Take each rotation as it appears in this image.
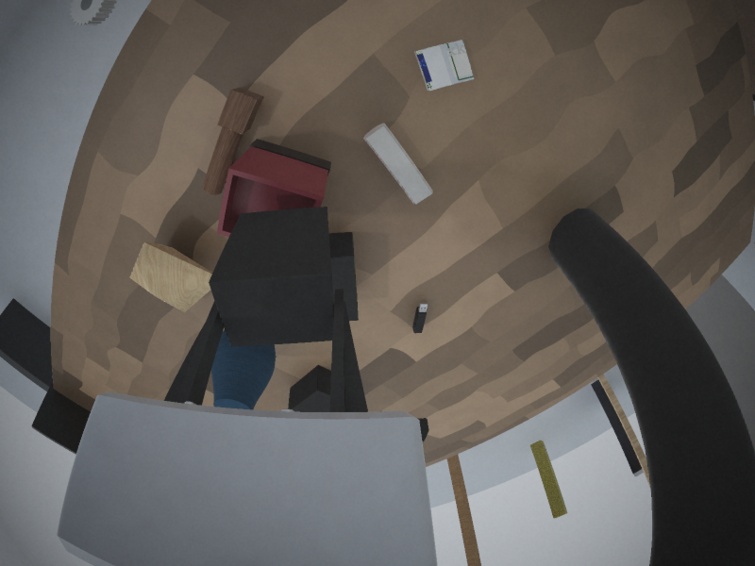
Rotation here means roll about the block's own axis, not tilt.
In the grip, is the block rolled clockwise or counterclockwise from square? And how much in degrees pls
0°
